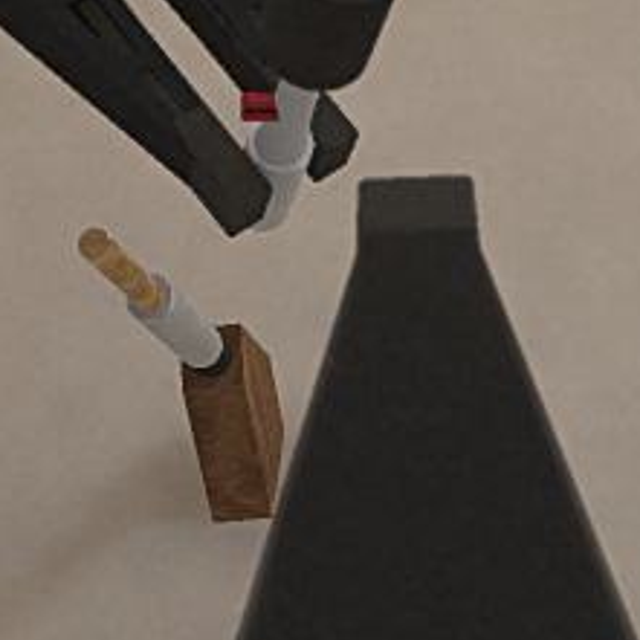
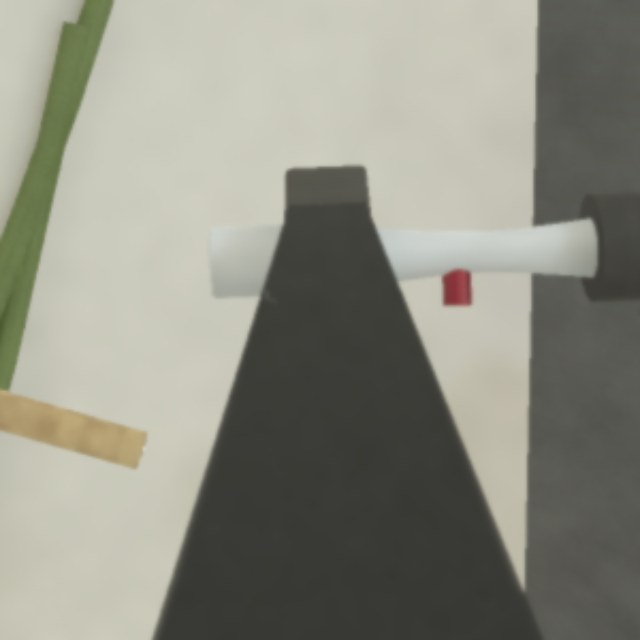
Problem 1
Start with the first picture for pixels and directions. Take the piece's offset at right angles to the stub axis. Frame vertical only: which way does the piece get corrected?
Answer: Toward the bottom
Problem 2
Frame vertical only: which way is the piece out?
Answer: Toward the top
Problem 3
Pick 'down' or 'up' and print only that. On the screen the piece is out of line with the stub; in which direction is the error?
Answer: up
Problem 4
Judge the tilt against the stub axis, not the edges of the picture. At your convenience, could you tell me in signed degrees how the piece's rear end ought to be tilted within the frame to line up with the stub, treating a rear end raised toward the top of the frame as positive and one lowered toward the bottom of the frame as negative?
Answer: -6.6°
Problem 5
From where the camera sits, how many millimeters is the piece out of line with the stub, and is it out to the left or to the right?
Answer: 26.7 mm, to the right
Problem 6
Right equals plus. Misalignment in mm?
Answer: 26.7 mm
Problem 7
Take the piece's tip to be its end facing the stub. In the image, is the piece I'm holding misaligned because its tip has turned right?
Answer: No
